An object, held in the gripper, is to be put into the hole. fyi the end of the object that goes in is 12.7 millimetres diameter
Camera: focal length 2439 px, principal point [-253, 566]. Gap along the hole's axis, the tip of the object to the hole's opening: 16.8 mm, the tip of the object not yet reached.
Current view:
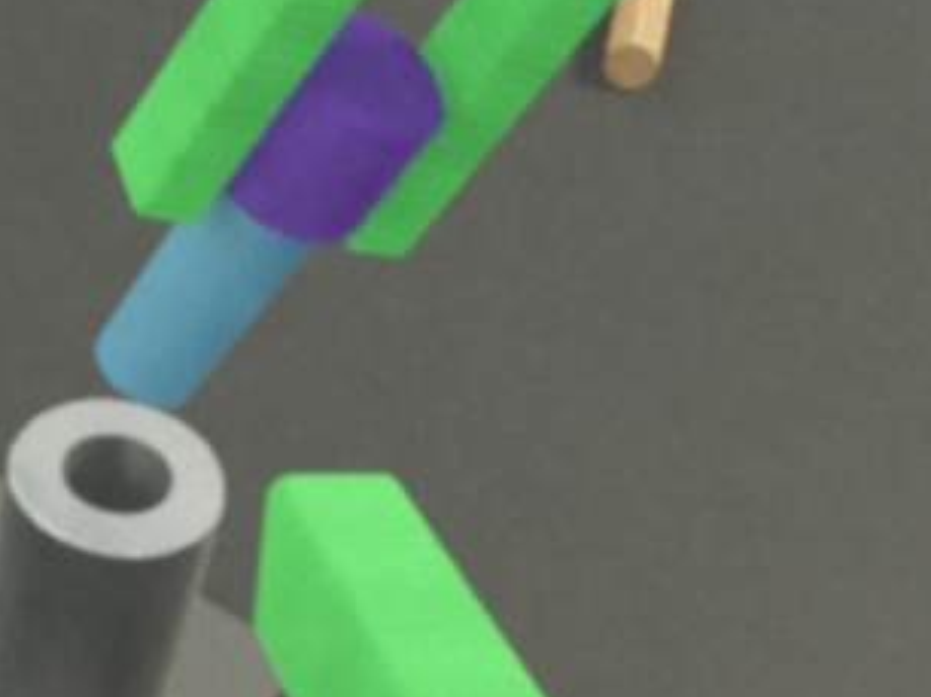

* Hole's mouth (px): [117, 473]
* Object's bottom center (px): [143, 366]
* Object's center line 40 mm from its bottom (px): [341, 103]
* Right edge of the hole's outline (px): [173, 486]
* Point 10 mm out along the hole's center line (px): [132, 411]
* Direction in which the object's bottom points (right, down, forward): [-0.36, 0.58, 0.73]
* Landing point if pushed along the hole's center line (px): [118, 474]
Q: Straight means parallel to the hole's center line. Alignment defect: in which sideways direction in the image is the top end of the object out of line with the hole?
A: Right
